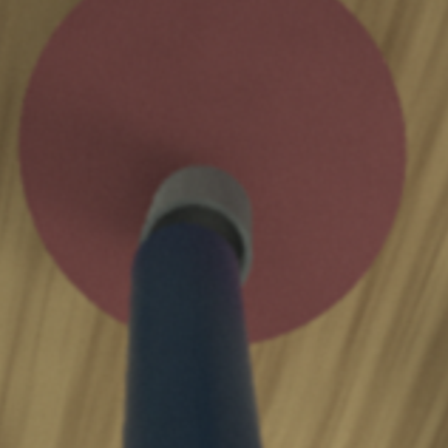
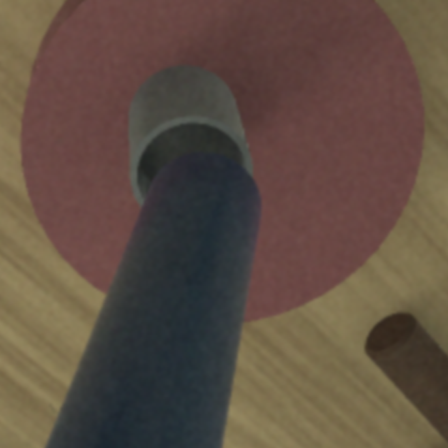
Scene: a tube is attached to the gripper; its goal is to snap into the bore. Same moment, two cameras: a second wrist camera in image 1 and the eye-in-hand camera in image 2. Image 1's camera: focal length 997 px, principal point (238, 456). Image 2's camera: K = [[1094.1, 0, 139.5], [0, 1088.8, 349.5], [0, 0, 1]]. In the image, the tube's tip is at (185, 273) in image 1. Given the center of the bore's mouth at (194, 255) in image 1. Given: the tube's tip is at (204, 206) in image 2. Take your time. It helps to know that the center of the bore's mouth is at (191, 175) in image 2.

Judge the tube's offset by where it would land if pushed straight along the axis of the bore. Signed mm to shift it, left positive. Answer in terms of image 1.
-1.3 mm

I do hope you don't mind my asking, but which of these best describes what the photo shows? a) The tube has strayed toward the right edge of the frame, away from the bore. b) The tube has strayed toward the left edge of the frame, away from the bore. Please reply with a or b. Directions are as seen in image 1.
b

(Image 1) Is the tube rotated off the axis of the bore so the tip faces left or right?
Left

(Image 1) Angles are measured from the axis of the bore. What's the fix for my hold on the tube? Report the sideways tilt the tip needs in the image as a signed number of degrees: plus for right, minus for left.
6°

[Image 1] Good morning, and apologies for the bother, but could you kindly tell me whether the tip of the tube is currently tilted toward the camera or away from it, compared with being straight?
Toward
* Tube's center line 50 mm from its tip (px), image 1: (190, 407)
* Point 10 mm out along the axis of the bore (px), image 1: (192, 268)
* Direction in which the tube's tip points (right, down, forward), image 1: [-0.06, -0.60, 0.79]
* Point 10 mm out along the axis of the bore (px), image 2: (194, 194)
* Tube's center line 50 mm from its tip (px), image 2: (168, 331)
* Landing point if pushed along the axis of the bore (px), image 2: (198, 173)
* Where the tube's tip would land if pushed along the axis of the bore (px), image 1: (189, 250)
